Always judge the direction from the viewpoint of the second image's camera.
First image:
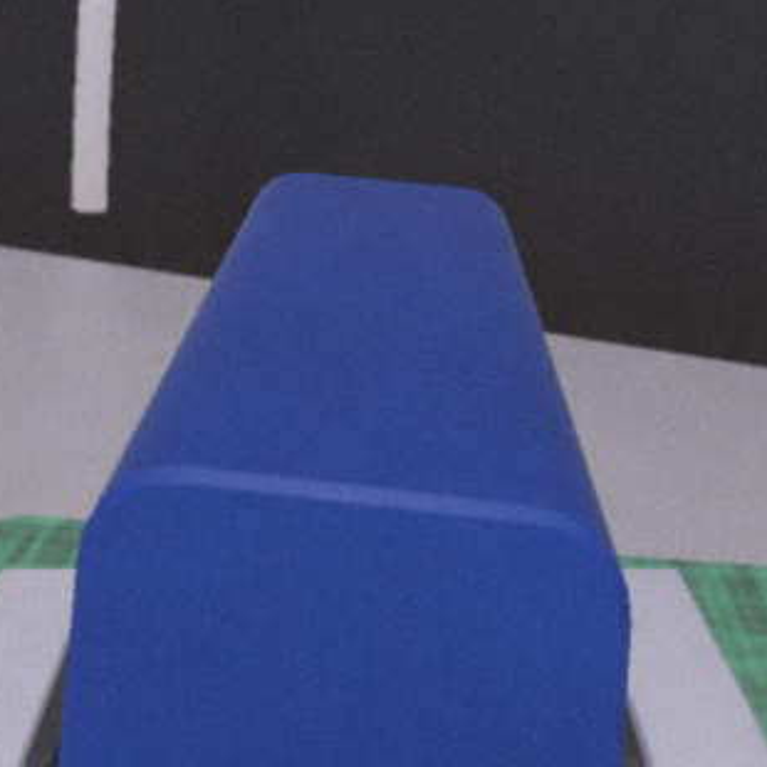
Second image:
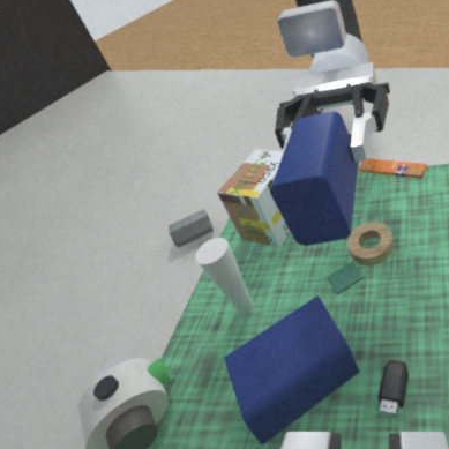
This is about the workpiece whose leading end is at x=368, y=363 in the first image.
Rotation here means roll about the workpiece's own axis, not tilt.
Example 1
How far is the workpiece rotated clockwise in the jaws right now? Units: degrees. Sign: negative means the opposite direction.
-4.7
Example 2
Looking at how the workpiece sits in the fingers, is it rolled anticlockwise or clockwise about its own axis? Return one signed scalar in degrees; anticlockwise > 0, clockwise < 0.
4.7
